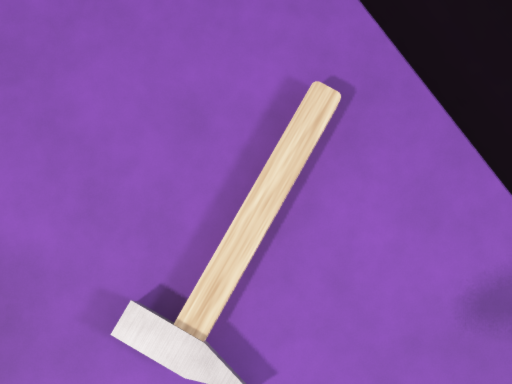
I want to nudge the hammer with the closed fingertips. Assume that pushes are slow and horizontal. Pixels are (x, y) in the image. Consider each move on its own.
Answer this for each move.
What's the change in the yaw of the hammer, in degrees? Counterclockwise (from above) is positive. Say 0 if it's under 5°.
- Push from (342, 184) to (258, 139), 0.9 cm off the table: 16
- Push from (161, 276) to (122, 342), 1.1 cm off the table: 25
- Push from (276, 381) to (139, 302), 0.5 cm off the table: 23
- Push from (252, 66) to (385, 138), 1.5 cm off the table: -23
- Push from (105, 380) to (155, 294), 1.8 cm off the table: -46
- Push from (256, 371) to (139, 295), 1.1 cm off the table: 27
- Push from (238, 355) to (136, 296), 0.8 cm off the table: 29
